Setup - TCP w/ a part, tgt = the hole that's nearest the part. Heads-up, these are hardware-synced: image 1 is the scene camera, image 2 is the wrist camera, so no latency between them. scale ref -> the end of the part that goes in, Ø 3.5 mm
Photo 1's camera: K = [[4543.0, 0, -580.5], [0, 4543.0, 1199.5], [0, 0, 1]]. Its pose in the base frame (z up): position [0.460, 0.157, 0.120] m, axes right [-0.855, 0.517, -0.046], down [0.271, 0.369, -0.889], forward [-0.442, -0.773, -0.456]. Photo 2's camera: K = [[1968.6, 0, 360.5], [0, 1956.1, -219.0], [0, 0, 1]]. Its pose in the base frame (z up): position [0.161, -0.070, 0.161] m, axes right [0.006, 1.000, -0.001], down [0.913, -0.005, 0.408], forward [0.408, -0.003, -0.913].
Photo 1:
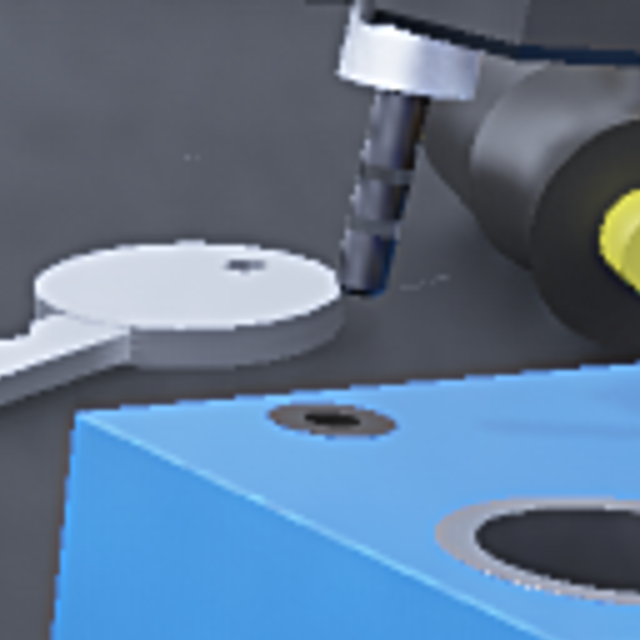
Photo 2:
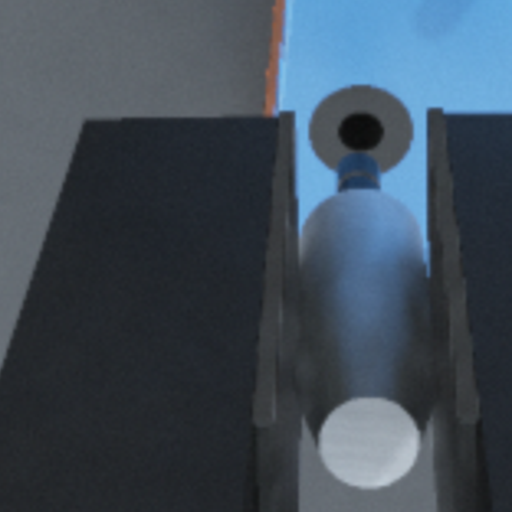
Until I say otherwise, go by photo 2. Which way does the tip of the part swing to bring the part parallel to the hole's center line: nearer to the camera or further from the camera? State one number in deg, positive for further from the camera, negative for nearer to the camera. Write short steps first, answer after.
Tip at (357, 170)
30 mm back along its center line: (365, 354)
If it were straight, that would be at (361, 404)
The difference has a component of 48.1 px nearer to the camera
At about 13.09 px/mm, that's 48.1 / 13.09 = 3.7 mm
Its rear end leans asin(3.7 / 30) = 7° that way, so its tip points further from the camera
Final answer: -7

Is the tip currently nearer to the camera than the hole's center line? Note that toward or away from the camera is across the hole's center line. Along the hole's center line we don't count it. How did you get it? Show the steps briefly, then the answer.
Photo 2: tip at (357, 170), hole at (360, 131)
Photo 1: tip at (358, 293), hole at (332, 420)
Let g be the gap along the axis, d the offset away from photo 2's camera, and s the offset to the right in photo 2
s ≈ -0.3 mm
In photo 2 it looks 3.0 mm out along the axis: 0.48 g + 0.88 d = 3.0
In photo 1 it looks 8.6 mm out along the axis: 0.97 g - 0.17 d - 0.18 s = 8.6
Solving: g = 8.6 mm, d = -1.3 mm
Final answer: Yes

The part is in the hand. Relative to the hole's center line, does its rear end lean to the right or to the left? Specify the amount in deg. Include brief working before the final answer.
Tip at (357, 170)
30 mm back along its center line: (365, 354)
If it were straight, that would be at (361, 404)
The difference has a component of 5.0 px to the right
At about 15.5 px/mm, that's 5.0 / 15.5 = 0.3 mm
Its rear end leans asin(0.3 / 30) = 1° that way, so its tip points to the left
Final answer: 1° right
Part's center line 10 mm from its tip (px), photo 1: (392, 144)
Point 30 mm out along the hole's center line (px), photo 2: (365, 342)
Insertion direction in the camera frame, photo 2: [-0.01, -0.32, 0.95]
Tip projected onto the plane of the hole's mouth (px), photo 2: (356, 118)
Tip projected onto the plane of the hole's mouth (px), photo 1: (342, 417)

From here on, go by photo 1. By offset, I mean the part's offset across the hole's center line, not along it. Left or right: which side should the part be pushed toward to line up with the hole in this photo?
left
